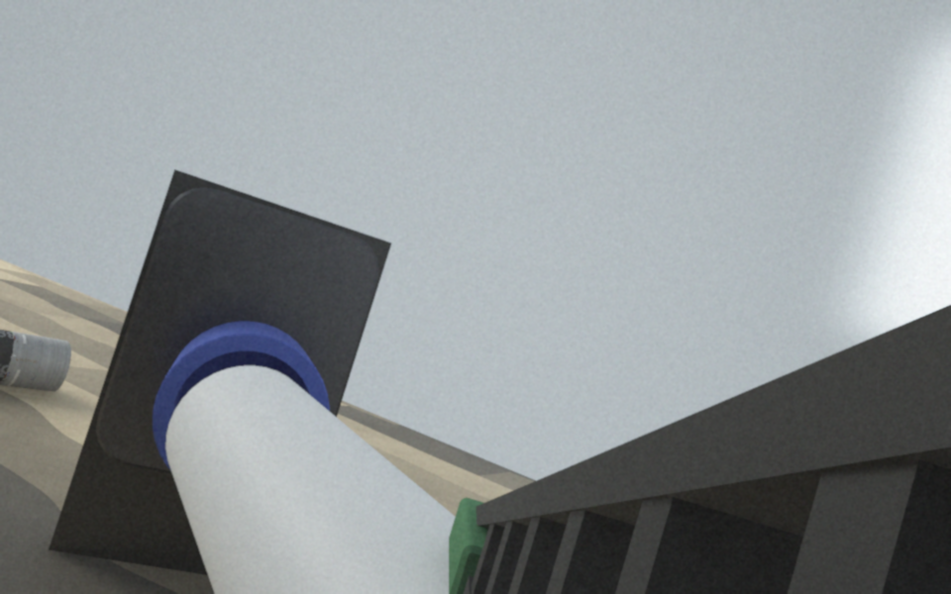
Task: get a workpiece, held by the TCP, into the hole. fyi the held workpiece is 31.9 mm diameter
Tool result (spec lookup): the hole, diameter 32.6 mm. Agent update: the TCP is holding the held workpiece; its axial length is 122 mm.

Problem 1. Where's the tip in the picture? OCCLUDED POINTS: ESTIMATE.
(243, 435)
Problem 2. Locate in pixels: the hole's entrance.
(244, 417)
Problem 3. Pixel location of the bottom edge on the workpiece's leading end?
(244, 504)
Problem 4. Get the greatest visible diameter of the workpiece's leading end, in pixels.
153 px
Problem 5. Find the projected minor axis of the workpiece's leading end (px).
133 px
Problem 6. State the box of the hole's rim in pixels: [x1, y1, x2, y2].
[172, 351, 312, 483]
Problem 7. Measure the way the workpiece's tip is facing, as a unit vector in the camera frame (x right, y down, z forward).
[-0.50, -0.12, 0.86]
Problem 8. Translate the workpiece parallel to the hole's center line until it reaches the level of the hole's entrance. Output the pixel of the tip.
(243, 421)
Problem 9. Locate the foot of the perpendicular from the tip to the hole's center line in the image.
(244, 431)
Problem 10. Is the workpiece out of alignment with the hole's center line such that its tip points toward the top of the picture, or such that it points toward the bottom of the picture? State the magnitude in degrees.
up, 3.9°
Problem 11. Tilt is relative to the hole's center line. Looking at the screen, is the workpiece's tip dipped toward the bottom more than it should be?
No
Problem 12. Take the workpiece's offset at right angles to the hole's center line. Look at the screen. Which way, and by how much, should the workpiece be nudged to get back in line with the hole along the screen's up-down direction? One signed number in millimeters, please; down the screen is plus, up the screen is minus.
-1 mm
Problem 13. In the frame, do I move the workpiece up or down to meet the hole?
up
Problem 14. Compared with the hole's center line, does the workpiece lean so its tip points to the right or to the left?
left
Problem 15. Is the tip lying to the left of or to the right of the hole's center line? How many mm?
0 mm
